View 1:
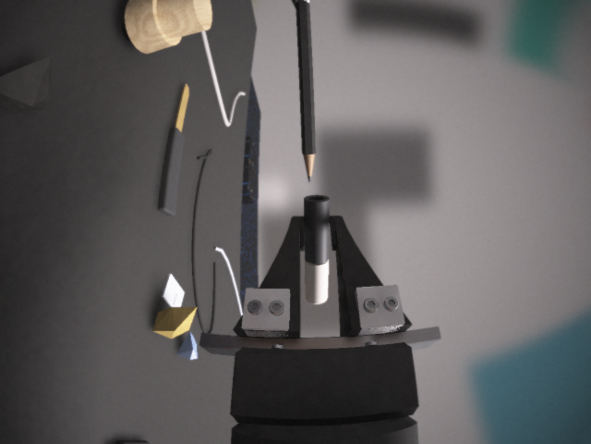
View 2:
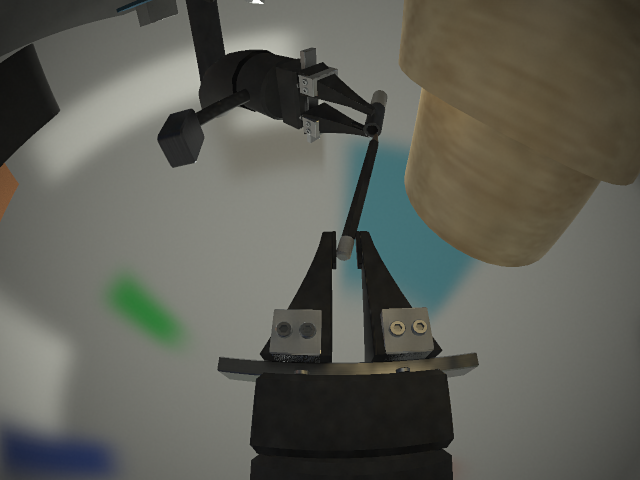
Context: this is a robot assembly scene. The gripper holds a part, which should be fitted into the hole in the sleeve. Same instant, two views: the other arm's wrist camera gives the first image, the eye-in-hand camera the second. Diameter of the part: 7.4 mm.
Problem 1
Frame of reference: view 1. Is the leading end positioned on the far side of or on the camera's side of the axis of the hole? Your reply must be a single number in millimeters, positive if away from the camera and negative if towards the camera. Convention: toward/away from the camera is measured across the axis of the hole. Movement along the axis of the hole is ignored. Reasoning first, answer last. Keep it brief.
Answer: View 1: leading end at (309, 182), hole at (316, 197)
View 2: leading end at (377, 132), hole at (372, 130)
Let g be the gap along the axis, d the offset away from view 1's camera, and s the offset to the right in view 1
s ≈ -3.7 mm
In view 1 it looks 8.2 mm out along the axis: 0.97 g + 0.25 d = 8.2
In view 2 it looks 3.7 mm across the axis (right is positive): 1.0 d + 0.07 s = 3.7
Solving: g = 7.4 mm, d = 4.0 mm
=> 4.0

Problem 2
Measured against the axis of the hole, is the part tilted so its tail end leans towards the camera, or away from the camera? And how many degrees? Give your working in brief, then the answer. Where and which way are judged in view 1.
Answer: If it were straight, the part would be seen about 79° from end-on
It's seen about 77° from end-on
Its tail end leans 79 - 77 = 2° towards the camera, so its leading end points away from the camera
=> 2° towards

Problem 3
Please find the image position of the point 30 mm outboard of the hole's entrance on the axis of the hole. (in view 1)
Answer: (316, 141)

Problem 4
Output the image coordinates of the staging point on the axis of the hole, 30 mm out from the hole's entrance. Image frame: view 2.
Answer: (367, 152)

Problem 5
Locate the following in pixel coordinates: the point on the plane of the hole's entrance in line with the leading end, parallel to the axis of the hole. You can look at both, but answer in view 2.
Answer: (378, 127)

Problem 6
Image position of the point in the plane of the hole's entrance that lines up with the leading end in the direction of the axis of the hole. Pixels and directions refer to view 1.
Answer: (309, 196)

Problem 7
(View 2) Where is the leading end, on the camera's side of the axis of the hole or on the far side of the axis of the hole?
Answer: Camera's side

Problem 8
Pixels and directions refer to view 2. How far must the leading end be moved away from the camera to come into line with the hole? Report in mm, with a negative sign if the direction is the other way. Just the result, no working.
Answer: 4.0
